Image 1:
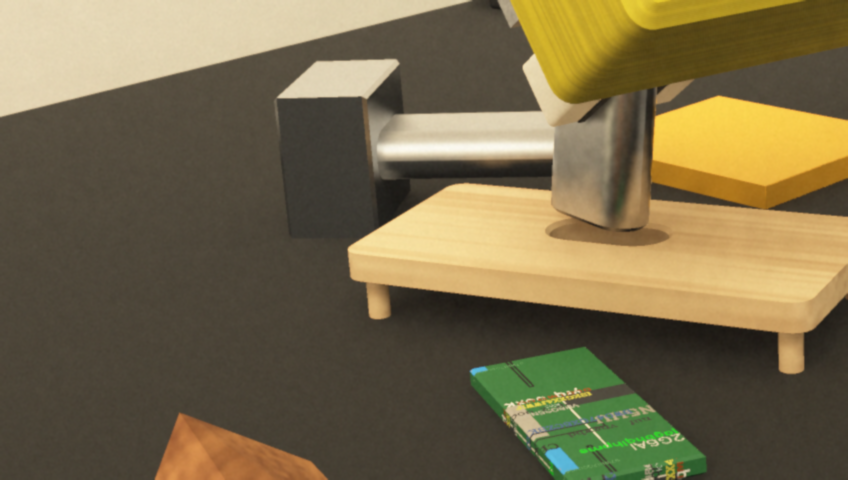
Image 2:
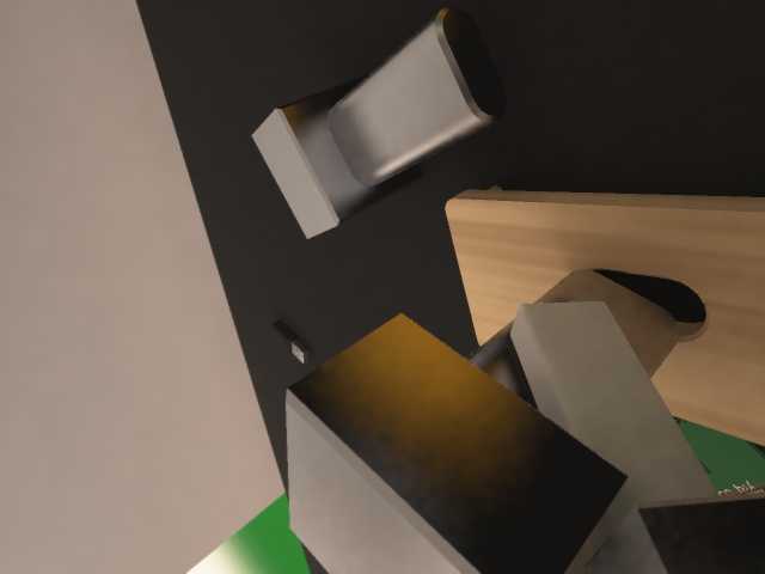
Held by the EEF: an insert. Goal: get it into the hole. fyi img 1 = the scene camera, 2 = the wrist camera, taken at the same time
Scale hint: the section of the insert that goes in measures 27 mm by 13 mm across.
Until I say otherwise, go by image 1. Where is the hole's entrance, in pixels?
(608, 231)

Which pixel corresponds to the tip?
(599, 217)

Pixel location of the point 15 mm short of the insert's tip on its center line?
(602, 153)

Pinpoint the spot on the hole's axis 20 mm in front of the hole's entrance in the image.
(603, 146)

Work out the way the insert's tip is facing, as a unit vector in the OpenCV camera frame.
[-0.03, 0.96, 0.29]

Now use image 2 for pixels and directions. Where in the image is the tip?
(618, 308)

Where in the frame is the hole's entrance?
(635, 304)

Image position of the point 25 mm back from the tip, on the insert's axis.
(564, 364)

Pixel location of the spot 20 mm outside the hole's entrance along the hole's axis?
(588, 351)

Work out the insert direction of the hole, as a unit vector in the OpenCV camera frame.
[0.73, -0.47, 0.50]

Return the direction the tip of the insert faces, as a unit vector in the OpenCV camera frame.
[0.70, -0.41, 0.59]

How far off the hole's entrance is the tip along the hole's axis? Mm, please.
3 mm

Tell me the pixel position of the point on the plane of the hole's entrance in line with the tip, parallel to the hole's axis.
(625, 302)

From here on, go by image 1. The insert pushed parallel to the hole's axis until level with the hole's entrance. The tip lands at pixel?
(599, 230)

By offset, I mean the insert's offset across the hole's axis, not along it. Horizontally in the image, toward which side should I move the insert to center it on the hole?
The right.

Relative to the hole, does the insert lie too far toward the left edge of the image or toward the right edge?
It lies too far toward the left edge.

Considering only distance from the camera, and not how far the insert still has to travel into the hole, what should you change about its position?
Move it closer to the camera

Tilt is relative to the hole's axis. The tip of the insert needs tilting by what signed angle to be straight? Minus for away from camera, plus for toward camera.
-2°

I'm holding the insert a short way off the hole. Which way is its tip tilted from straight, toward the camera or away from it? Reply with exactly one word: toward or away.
toward

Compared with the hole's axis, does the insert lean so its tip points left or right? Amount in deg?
6° left

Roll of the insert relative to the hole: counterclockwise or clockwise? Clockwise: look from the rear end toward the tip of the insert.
Clockwise
